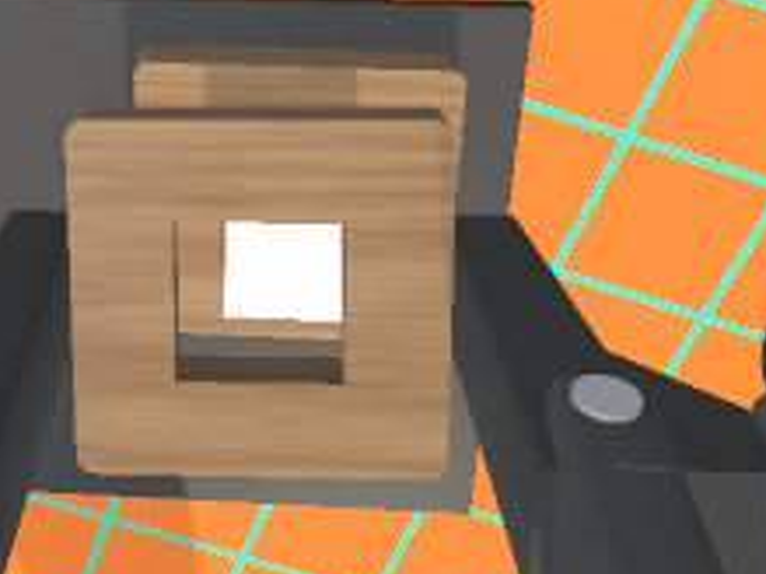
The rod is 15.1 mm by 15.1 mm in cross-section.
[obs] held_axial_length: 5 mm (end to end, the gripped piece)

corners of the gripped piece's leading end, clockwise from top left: [73, 105], [447, 105], [438, 450], [84, 443]
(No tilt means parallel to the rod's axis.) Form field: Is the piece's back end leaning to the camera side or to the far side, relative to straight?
The back end leans 12° to the camera side.
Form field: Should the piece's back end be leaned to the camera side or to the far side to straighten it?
The back end should be leaned 12° to the far side.
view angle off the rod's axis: 36°
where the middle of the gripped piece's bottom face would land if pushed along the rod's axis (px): [259, 240]
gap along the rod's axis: 7.1 mm
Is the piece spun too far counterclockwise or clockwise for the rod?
Counterclockwise
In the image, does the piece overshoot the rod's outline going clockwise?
No.
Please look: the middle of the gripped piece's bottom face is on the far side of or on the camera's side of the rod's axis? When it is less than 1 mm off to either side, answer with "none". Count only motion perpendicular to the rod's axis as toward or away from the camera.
camera's side
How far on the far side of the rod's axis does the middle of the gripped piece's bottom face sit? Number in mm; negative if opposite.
-2.7
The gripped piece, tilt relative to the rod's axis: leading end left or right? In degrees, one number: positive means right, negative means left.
-1
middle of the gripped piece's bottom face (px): [259, 281]
